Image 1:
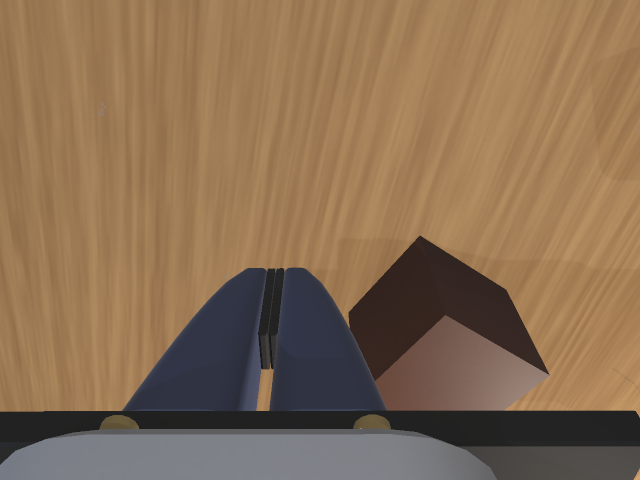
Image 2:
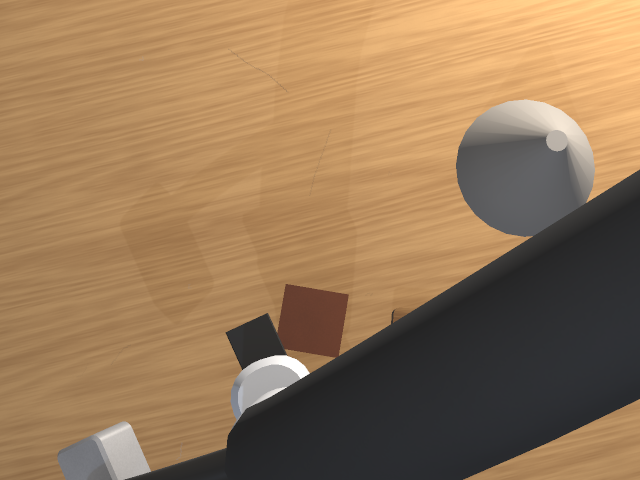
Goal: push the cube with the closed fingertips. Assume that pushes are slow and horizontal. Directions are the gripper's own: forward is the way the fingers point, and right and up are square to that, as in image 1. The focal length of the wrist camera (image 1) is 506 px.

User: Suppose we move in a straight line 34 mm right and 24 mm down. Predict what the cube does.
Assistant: It slides along with almost no turn.

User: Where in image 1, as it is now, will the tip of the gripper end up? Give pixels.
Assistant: (414, 358)

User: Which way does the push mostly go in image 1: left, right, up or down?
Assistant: right
